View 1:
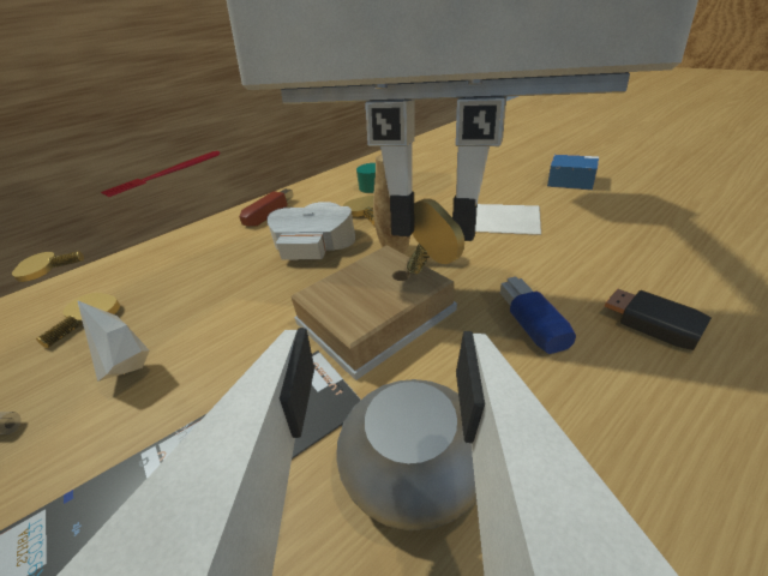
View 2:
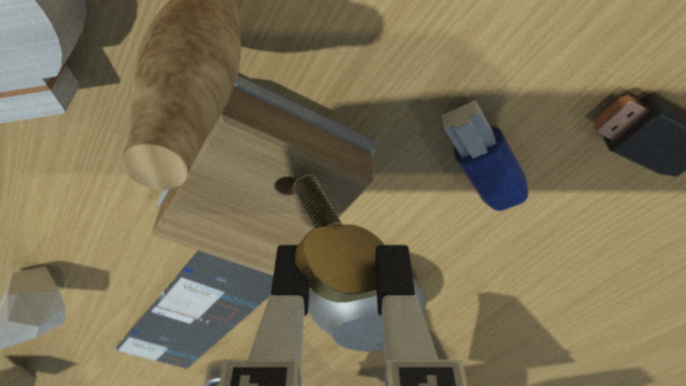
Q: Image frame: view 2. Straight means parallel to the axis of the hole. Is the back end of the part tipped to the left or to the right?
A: right
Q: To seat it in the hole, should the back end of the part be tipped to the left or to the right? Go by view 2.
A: left
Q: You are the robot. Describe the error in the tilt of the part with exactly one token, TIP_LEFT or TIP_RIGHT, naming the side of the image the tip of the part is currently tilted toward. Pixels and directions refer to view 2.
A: TIP_LEFT
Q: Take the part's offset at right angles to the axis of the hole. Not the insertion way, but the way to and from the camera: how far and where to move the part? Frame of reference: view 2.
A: 5 mm farther from the camera
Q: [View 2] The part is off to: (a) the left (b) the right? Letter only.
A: b
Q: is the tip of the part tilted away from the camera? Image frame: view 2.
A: no
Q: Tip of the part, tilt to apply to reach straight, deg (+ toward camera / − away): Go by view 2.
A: -9°
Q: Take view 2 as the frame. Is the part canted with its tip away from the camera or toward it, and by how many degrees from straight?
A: Tip toward the camera, 9°
